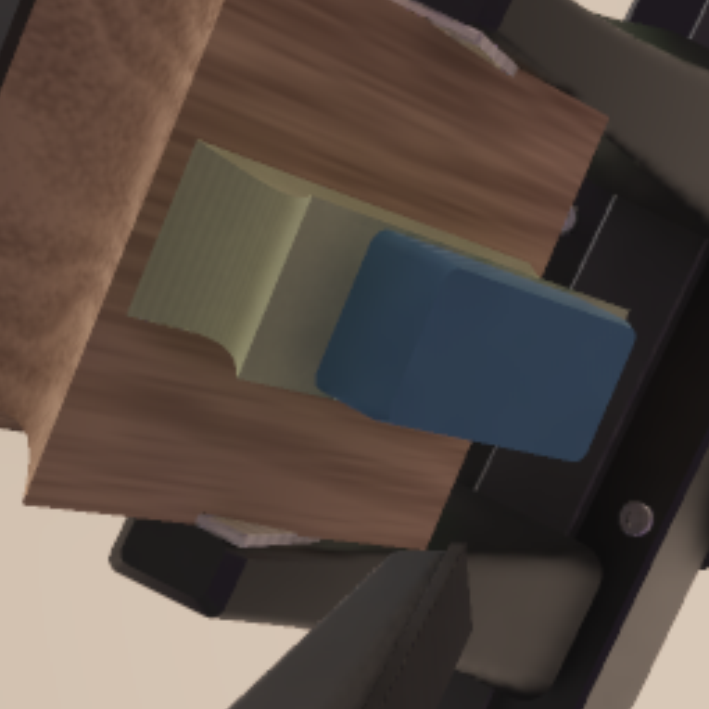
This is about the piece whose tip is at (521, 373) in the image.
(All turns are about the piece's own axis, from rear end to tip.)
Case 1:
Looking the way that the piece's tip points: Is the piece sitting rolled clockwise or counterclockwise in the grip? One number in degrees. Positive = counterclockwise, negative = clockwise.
-4
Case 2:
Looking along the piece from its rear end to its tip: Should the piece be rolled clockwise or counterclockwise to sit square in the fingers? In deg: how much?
Counterclockwise, 4 deg
